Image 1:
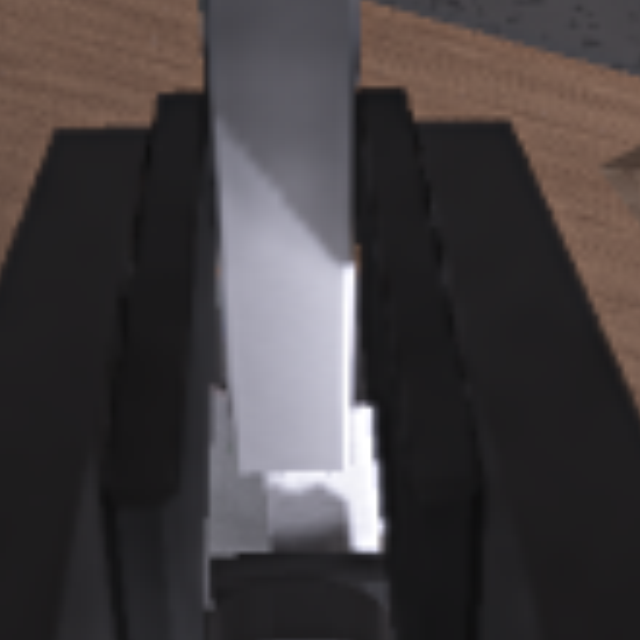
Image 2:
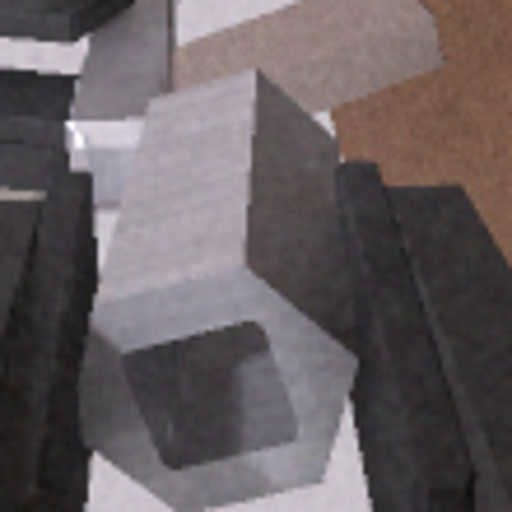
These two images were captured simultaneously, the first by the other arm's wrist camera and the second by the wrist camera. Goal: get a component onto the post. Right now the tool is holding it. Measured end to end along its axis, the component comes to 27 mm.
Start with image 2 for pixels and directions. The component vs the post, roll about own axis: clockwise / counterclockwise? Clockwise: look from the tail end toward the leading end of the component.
counterclockwise
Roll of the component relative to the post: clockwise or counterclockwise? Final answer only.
counterclockwise
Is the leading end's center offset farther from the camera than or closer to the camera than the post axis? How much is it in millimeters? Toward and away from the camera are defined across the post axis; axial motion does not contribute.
0.9 mm closer
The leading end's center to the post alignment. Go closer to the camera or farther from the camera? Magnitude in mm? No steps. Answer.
0.9 mm farther
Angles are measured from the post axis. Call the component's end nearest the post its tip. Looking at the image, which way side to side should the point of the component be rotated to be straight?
Left
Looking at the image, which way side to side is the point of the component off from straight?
Right
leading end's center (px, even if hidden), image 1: (294, 335)
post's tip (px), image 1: (290, 436)
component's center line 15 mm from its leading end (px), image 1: (299, 484)
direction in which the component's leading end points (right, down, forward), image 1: [0.02, -0.81, -0.59]
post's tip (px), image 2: (117, 173)
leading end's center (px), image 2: (232, 168)
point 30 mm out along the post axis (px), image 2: (84, 440)
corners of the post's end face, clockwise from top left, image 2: (74, 137), (155, 134), (159, 209), (79, 212)
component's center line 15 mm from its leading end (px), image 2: (222, 276)
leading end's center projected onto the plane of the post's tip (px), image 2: (232, 165)
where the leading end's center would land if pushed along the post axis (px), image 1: (294, 330)
